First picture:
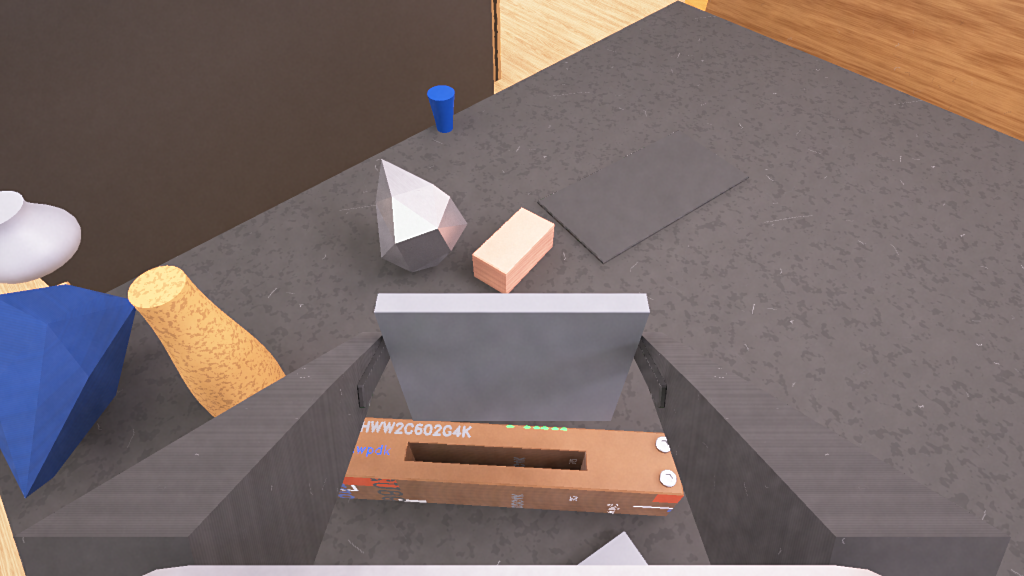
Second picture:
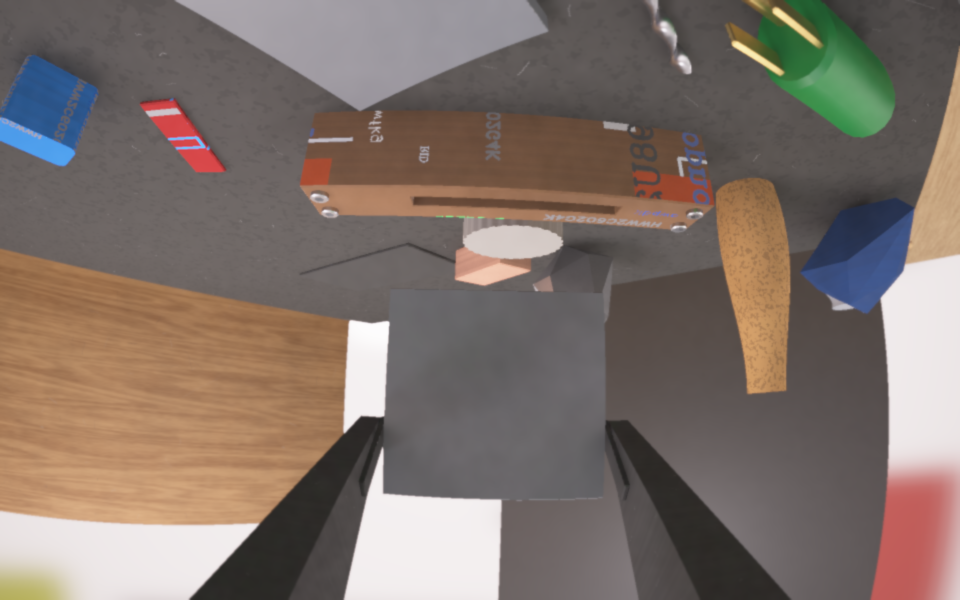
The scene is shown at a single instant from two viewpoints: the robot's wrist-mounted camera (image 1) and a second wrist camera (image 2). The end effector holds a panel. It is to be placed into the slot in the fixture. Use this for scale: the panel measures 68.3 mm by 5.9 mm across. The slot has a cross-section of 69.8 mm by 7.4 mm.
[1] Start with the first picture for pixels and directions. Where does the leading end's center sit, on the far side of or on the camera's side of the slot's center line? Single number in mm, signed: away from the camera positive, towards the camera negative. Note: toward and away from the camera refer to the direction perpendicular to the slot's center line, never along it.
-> 4.4
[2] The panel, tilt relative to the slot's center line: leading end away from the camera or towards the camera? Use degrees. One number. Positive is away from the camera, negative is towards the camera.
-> 0.0
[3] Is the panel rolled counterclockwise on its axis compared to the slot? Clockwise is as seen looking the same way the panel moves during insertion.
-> yes
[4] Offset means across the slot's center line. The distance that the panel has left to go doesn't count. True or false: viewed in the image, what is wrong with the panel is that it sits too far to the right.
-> True
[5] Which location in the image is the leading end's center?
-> (512, 413)
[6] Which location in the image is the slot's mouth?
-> (495, 455)
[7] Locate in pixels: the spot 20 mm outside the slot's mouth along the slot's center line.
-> (494, 435)
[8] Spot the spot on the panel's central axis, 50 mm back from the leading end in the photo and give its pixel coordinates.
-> (512, 335)
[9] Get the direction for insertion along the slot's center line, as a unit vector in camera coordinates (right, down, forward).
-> [0.00, 0.61, 0.79]
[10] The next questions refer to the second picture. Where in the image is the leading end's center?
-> (497, 292)
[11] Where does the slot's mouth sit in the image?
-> (517, 204)
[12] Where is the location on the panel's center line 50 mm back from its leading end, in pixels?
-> (494, 450)
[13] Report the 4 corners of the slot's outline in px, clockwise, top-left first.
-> (410, 196), (621, 207), (615, 215), (413, 205)
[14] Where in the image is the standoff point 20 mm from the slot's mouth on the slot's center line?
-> (518, 262)
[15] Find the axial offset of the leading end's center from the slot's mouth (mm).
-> 28.7 mm
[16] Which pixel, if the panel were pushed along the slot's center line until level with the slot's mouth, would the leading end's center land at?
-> (498, 210)
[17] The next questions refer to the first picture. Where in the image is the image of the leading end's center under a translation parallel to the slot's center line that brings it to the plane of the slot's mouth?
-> (512, 444)
